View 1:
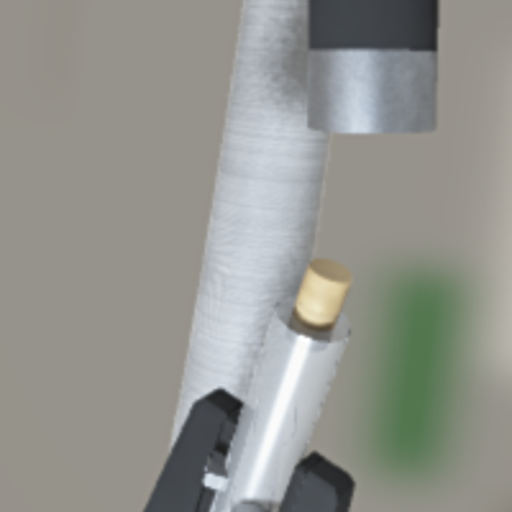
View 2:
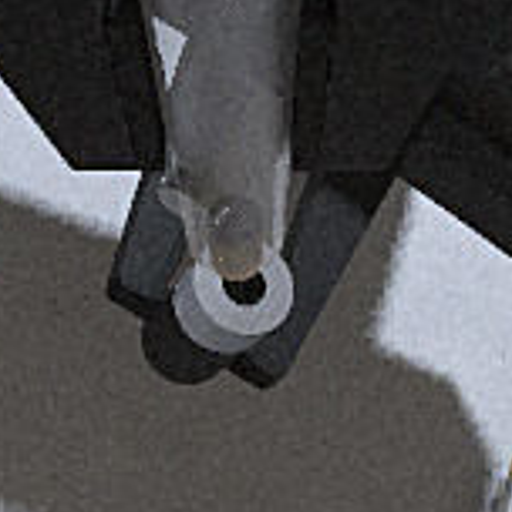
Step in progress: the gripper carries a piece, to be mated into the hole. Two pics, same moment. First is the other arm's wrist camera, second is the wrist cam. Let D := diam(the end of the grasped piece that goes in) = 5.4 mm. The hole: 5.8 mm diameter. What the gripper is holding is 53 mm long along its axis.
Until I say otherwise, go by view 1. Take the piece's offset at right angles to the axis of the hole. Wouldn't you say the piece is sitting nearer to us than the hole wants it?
No
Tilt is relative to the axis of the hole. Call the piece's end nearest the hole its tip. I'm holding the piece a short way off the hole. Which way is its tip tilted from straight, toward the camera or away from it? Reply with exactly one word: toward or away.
toward
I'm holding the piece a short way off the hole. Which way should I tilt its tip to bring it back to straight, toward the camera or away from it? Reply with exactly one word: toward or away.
away
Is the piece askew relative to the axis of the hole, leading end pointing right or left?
right
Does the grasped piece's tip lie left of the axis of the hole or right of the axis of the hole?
left
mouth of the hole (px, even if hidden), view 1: (371, 128)
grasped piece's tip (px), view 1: (331, 270)
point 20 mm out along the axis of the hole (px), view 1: (369, 315)
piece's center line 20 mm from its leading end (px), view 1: (284, 401)
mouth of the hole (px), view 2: (244, 284)
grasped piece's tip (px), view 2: (236, 258)
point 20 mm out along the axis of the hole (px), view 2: (312, 219)
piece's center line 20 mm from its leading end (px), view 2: (231, 173)
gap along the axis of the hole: 17.0 mm
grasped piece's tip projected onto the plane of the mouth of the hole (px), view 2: (186, 310)
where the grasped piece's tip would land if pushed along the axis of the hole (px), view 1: (331, 122)
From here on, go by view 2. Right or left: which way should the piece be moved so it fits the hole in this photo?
right
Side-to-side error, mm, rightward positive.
-7.3 mm
